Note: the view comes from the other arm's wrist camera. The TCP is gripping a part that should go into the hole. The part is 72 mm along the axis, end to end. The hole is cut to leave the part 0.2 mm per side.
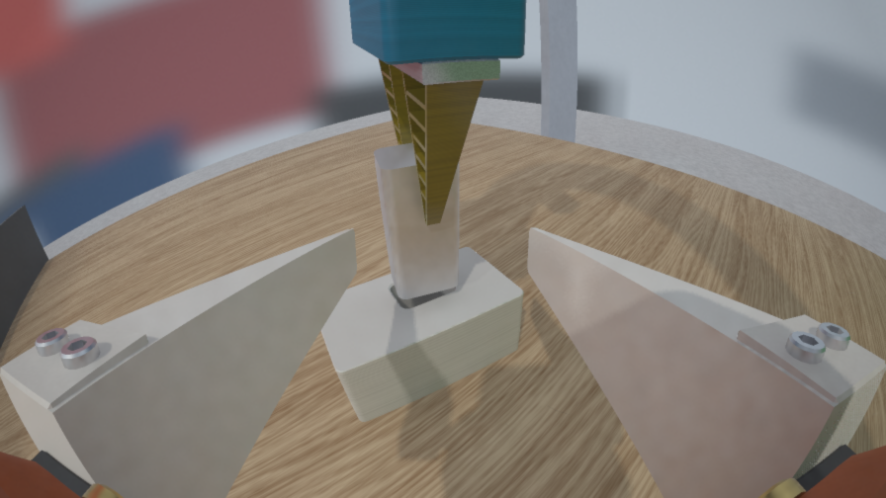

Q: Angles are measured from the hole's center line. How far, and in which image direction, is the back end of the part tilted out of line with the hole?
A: 2° to the right
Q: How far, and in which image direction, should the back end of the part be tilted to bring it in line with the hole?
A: 2° to the left
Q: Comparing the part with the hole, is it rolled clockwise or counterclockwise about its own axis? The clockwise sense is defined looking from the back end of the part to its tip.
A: clockwise
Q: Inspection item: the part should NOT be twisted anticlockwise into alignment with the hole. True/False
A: False
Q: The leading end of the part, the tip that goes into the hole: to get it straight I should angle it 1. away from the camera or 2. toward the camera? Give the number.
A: 2
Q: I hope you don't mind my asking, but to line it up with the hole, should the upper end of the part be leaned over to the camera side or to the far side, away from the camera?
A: Far side
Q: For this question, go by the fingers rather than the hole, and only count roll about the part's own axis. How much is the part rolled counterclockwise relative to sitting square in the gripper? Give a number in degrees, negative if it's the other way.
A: 0
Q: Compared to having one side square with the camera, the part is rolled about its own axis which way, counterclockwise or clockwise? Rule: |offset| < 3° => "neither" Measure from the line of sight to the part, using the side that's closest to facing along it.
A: counterclockwise
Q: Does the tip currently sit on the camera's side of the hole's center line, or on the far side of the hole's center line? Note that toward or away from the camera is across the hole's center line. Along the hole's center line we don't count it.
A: camera's side
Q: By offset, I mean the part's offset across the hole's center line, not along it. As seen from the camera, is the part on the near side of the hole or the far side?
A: near
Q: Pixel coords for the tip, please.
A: [424, 278]
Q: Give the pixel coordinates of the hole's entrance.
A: [422, 287]
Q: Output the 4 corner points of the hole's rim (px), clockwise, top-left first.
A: [387, 285], [438, 267], [458, 288], [404, 309]
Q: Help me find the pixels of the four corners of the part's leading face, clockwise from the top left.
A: [389, 271], [446, 257], [461, 285], [399, 301]
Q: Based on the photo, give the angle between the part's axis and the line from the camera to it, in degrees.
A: 47°
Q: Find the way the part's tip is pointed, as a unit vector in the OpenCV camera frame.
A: [0.02, 0.78, 0.63]
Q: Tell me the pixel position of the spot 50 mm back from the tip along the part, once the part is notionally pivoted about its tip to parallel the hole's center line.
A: [413, 192]
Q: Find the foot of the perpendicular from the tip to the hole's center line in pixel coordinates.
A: [420, 273]
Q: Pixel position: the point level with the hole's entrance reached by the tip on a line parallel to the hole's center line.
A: [426, 292]
